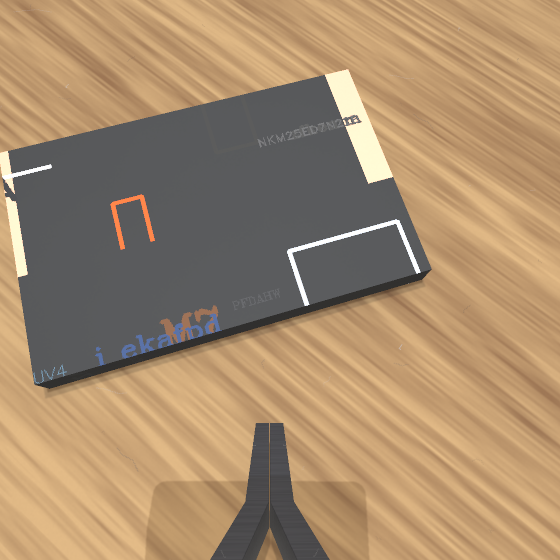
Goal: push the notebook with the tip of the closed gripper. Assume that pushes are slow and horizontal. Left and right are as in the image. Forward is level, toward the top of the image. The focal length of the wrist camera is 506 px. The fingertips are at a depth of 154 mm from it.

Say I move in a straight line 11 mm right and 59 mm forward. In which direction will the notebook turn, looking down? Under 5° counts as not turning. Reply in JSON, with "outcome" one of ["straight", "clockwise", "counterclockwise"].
{"outcome": "counterclockwise"}
